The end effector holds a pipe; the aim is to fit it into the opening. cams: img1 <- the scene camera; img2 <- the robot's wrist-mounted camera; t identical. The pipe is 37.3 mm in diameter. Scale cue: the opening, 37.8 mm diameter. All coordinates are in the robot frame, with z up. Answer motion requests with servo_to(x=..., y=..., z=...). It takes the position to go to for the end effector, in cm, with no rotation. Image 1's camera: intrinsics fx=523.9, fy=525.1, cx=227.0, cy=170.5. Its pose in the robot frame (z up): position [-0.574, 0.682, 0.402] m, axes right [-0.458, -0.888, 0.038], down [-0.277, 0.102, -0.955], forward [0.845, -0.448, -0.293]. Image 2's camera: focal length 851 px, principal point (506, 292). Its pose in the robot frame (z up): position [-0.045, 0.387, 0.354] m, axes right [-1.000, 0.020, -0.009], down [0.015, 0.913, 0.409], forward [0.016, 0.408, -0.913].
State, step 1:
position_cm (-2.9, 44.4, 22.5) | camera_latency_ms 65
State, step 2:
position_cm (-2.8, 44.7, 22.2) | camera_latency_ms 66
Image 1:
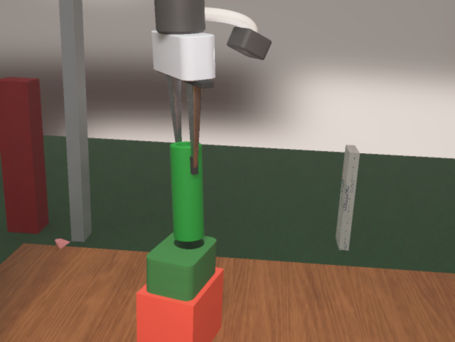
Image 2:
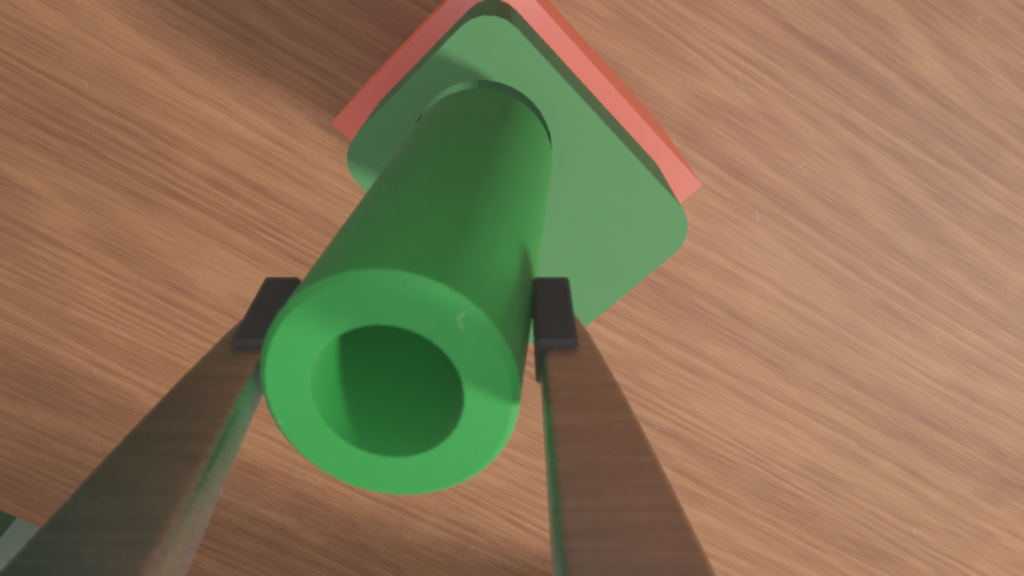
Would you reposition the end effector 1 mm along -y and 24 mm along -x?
servo_to(x=-5.2, y=44.6, z=22.2)
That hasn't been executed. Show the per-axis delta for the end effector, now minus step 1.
(0.1, 0.3, -0.3)
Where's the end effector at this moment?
(-2.8, 44.7, 22.2)
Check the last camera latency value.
66 ms
